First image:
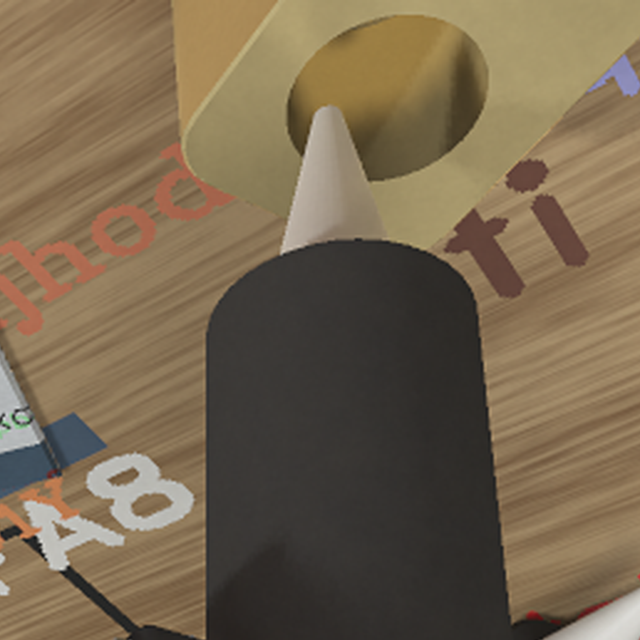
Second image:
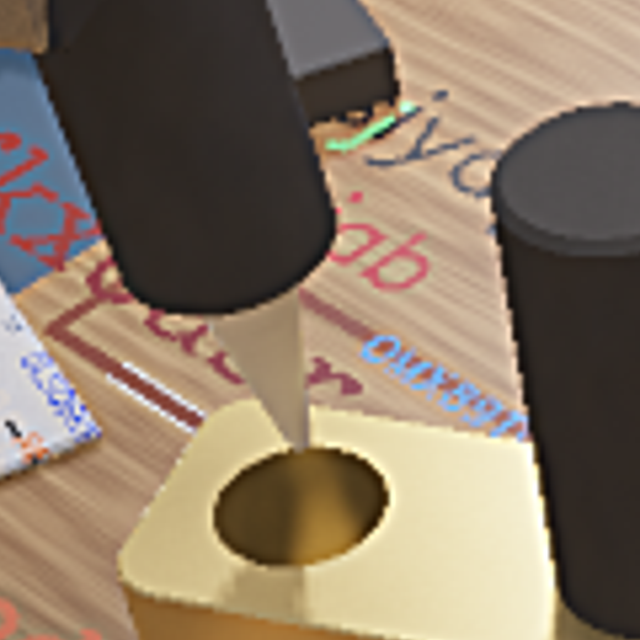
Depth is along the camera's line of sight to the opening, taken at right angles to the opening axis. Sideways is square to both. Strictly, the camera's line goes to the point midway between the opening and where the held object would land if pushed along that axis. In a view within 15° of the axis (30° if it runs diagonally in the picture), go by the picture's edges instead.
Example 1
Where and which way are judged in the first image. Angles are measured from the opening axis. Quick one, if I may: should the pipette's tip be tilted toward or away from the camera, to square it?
Away

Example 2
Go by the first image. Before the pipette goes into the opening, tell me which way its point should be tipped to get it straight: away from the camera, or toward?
Away

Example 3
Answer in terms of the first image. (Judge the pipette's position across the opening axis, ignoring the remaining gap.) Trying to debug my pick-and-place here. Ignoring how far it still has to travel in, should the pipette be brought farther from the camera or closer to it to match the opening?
Farther

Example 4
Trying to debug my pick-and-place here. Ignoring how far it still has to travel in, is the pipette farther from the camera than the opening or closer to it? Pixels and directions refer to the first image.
Closer

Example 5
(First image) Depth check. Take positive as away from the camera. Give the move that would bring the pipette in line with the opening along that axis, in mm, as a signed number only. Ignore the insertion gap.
+3

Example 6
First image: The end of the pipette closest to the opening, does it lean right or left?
It leans right.

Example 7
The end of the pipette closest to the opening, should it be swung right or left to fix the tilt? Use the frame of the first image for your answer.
It should be swung left.

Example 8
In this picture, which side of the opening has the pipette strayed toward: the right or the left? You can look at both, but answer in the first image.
It has strayed toward the left.
